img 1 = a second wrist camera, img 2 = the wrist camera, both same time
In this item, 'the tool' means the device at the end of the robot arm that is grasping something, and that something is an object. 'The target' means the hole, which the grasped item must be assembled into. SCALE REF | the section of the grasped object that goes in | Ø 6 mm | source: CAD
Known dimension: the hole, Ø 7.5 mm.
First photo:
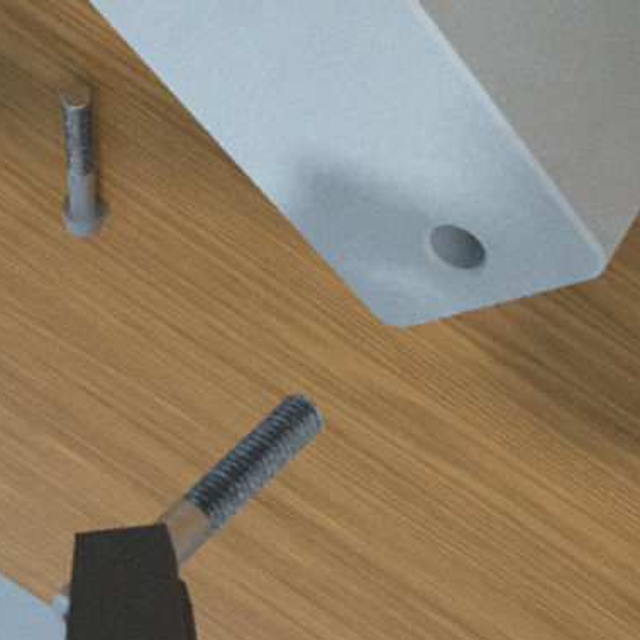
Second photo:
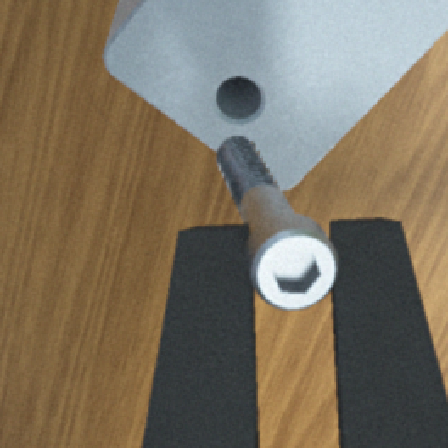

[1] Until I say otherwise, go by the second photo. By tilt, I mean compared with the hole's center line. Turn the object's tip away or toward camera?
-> toward
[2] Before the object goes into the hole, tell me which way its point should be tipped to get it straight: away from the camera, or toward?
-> Toward
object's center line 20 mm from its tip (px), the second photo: [262, 206]
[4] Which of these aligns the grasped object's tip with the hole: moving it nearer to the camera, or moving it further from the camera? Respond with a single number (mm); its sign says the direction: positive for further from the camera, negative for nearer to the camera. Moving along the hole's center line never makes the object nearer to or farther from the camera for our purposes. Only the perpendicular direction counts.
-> 5.0
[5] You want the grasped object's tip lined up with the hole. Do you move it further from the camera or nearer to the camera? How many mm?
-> 5.0 mm further
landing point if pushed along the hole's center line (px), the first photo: [419, 234]
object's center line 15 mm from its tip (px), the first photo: [224, 489]
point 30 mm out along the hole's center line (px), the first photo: [335, 440]
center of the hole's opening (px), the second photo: [238, 100]
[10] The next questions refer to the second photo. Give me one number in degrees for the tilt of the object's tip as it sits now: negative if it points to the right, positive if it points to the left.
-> +10°
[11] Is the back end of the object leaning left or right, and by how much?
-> Right, 10°
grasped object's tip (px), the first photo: [305, 411]
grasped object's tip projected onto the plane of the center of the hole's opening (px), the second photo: [240, 71]
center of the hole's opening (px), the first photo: [454, 251]
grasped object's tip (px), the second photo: [237, 155]
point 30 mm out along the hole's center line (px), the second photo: [234, 192]
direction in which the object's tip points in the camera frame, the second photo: [-0.19, -0.44, 0.88]
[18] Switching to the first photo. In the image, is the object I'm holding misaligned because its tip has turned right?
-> Yes
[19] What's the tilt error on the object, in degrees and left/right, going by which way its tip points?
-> 12° right
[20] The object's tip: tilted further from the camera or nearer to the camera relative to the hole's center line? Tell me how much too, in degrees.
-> 8° further
